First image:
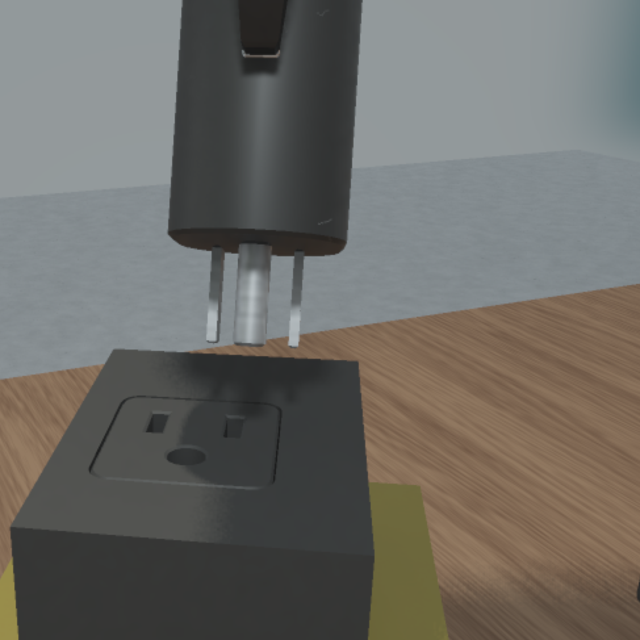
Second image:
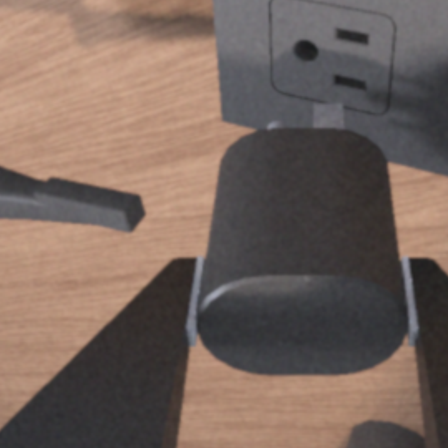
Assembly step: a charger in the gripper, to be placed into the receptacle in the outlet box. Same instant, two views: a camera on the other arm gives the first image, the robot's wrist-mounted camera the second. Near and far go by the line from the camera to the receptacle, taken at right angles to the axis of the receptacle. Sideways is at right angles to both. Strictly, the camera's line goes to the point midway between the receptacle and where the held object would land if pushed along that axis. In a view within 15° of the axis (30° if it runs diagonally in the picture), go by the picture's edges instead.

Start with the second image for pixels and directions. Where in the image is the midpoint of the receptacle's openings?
[329, 56]

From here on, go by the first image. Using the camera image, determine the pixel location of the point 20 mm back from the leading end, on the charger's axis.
[259, 214]

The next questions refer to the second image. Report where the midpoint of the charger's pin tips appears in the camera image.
[304, 128]

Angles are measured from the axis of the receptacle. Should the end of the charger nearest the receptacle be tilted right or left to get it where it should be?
right

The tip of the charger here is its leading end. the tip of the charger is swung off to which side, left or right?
left

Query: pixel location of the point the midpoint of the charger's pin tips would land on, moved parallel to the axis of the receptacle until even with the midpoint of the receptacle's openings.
[328, 88]

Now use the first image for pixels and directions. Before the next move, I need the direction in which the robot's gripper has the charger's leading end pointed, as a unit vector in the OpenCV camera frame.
[-0.06, 1.00, 0.01]

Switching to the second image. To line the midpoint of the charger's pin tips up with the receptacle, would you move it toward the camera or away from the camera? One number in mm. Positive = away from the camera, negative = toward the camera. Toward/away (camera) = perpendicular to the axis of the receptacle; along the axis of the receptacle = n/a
-8.4

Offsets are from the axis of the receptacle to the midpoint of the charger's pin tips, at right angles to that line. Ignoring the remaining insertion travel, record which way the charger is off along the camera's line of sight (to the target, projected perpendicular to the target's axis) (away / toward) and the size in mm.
Away, 8.4 mm

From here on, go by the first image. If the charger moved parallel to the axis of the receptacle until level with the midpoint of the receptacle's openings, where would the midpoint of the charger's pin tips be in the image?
[248, 441]

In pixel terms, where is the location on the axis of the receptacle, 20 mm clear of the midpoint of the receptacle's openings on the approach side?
[191, 319]

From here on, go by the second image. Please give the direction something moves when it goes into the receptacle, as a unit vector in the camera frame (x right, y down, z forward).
[0.35, -0.53, 0.78]

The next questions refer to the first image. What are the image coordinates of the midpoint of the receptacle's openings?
[191, 437]

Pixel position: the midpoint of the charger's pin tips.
[251, 345]

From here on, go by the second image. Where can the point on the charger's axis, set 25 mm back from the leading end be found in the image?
[303, 209]

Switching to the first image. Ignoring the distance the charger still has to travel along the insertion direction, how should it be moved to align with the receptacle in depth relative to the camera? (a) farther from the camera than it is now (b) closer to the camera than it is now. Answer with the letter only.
a
